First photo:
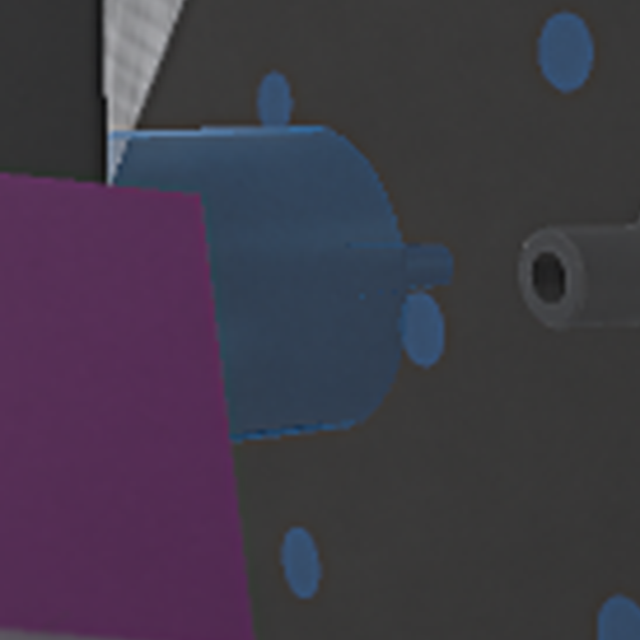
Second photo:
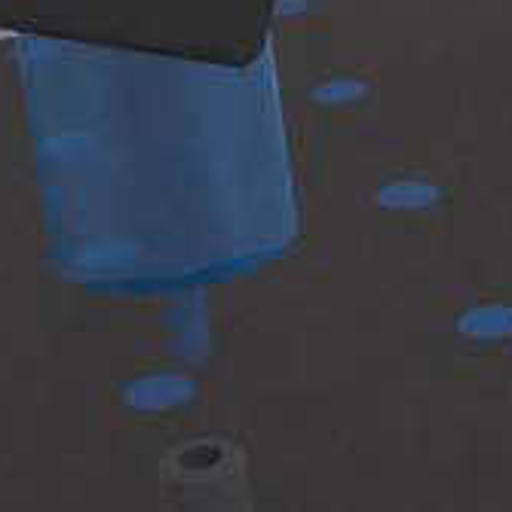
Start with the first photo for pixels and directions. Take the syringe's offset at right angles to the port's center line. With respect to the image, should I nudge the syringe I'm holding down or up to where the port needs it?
down
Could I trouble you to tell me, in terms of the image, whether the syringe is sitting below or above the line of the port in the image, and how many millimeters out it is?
Above, 1 mm
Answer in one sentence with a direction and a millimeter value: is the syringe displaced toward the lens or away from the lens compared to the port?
It is displaced 1 mm toward the lens.
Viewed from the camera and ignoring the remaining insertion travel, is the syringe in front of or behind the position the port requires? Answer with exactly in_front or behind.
in_front
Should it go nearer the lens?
No
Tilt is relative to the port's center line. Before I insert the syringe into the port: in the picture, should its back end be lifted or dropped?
Lifted
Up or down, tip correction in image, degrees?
Down 2°
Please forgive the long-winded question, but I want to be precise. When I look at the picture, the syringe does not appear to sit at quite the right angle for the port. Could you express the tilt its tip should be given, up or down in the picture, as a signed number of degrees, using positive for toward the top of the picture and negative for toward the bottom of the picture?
-2°
